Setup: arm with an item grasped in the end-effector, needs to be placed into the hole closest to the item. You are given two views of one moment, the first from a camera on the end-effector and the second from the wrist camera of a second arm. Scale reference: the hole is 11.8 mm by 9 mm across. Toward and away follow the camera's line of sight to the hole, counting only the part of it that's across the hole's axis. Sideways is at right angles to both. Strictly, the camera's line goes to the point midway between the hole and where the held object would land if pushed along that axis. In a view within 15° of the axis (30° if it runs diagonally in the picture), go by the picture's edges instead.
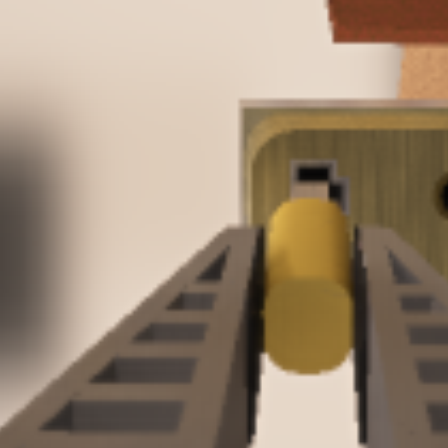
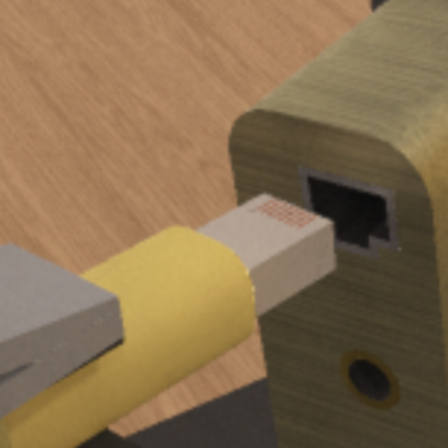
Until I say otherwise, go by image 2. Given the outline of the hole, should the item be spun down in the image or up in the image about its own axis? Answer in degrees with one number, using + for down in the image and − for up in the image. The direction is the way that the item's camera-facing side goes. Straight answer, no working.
0

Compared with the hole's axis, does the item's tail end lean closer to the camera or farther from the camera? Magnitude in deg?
2° farther

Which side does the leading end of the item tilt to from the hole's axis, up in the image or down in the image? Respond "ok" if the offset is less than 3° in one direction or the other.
Down

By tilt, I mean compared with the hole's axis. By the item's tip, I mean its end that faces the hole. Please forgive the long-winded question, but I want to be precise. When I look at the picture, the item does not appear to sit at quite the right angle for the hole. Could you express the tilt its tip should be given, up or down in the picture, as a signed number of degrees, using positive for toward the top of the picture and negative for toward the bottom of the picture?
+10°
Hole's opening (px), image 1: (313, 196)
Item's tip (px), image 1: (309, 212)
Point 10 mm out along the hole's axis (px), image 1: (318, 205)
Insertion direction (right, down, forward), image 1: [-0.12, -0.18, 0.98]
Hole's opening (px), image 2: (348, 208)
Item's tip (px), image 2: (300, 229)
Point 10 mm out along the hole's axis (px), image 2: (304, 249)
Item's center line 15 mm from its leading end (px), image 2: (211, 281)
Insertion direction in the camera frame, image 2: [0.49, -0.51, 0.71]
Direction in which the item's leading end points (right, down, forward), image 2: [0.62, -0.39, 0.68]
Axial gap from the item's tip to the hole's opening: 8.2 mm
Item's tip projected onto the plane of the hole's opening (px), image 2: (337, 196)
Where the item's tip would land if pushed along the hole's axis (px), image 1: (306, 204)
